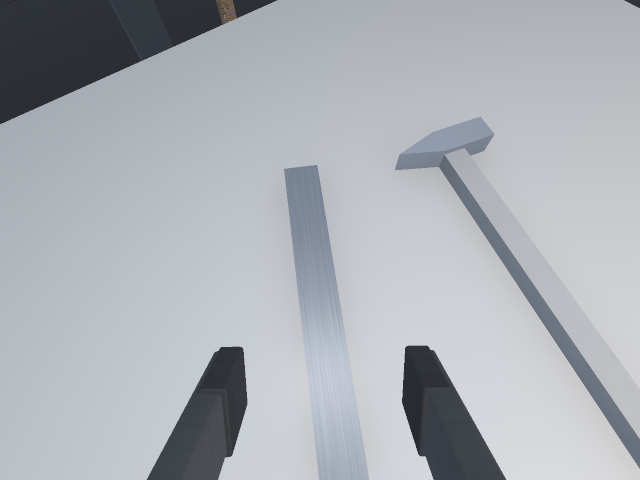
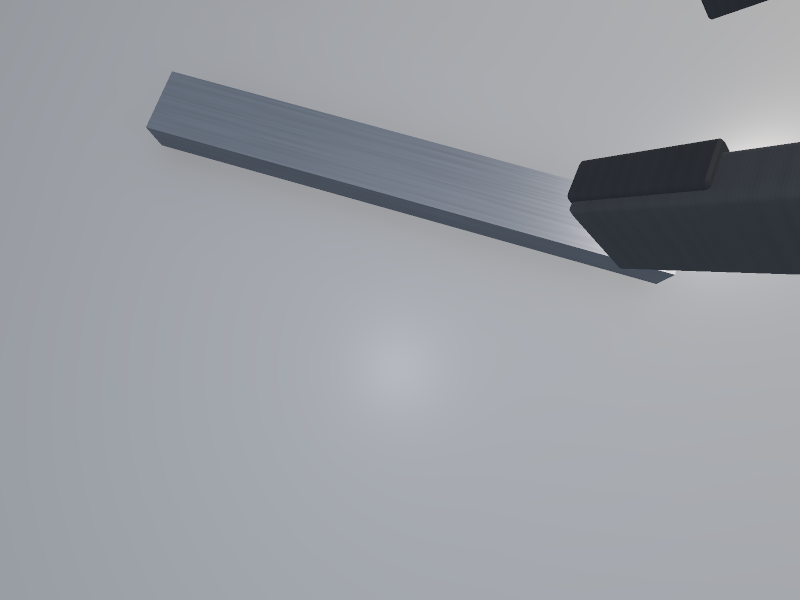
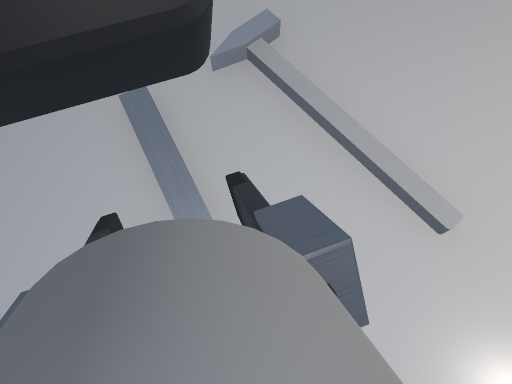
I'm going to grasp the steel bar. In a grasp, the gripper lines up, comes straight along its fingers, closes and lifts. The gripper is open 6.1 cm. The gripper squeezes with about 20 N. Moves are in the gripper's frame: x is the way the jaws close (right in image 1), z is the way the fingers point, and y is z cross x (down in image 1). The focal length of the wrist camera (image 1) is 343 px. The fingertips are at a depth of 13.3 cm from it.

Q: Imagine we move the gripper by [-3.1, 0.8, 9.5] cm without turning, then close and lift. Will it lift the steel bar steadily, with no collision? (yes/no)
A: no
